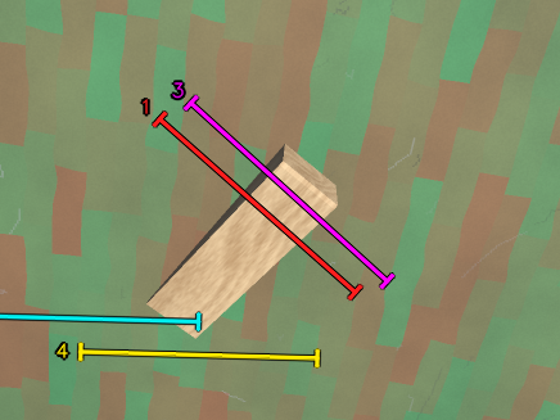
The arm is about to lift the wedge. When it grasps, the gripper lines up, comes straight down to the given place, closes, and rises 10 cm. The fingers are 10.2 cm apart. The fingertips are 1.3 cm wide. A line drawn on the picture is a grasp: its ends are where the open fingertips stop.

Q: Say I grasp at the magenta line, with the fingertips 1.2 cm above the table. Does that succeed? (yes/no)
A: yes
